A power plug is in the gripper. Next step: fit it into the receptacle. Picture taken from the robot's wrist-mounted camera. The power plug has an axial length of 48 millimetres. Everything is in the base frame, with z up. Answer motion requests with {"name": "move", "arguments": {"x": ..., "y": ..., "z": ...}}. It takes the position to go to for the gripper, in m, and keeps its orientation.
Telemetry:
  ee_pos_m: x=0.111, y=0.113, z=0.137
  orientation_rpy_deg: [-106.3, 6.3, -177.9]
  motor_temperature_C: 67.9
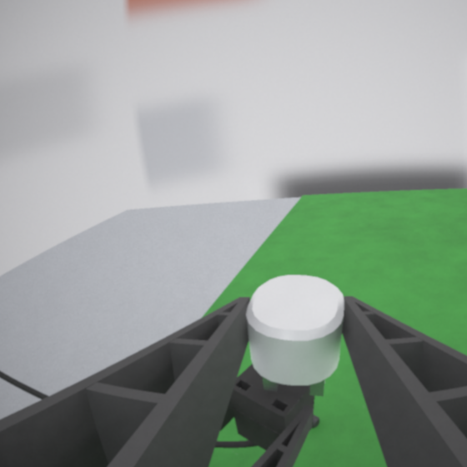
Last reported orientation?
[-106.3, 6.3, -177.9]

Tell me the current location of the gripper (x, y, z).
x=0.111, y=0.113, z=0.137

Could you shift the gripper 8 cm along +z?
{"name": "move", "arguments": {"x": 0.111, "y": 0.113, "z": 0.217}}
